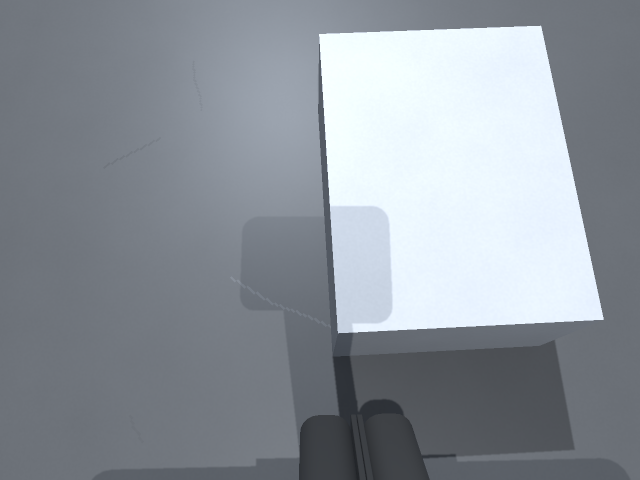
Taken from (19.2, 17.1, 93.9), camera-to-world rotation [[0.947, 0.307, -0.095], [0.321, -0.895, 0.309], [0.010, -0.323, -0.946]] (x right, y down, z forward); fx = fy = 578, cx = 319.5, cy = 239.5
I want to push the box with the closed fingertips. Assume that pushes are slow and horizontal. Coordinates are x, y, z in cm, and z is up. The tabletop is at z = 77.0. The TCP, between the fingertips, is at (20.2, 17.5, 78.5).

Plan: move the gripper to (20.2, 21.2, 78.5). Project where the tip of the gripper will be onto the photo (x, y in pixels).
(399, 298)

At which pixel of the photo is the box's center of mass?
(433, 196)

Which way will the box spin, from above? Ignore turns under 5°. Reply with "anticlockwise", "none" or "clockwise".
none
